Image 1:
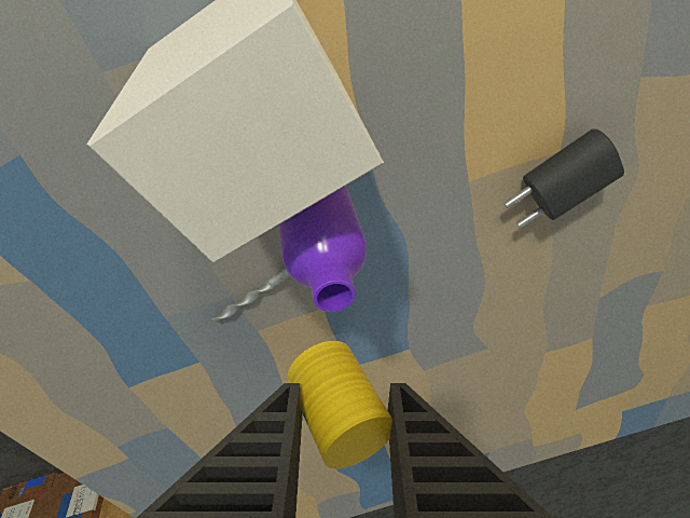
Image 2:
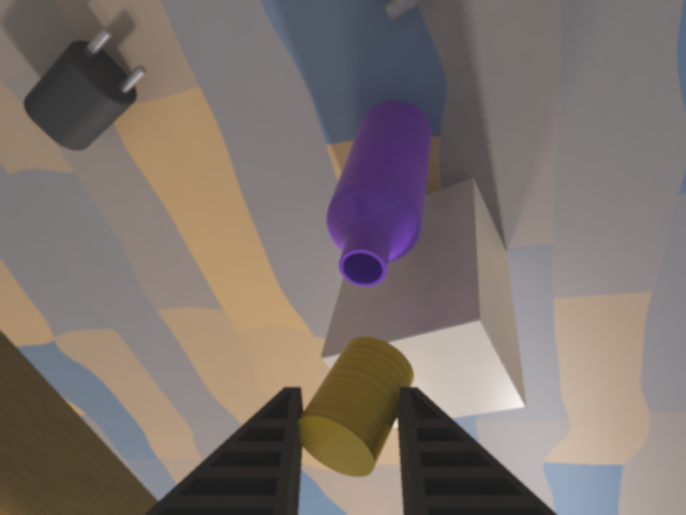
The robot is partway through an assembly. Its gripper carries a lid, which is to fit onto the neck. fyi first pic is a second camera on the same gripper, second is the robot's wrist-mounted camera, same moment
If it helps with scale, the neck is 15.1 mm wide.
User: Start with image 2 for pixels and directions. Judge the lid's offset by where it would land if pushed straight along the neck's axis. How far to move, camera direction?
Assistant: 4 mm toward the camera.

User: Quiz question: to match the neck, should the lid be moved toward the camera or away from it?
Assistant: Toward it

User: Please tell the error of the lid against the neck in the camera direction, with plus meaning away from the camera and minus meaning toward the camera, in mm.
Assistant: +4 mm

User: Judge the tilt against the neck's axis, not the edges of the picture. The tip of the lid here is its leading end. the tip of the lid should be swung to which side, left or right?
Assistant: left

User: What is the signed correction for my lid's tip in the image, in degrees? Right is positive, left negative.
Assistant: -15°

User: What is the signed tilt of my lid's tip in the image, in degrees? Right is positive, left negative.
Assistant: 15°

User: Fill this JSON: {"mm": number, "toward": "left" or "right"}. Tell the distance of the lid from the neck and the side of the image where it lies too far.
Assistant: {"mm": 10, "toward": "right"}

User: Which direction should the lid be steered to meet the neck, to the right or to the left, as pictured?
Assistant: It should be steered to the left.
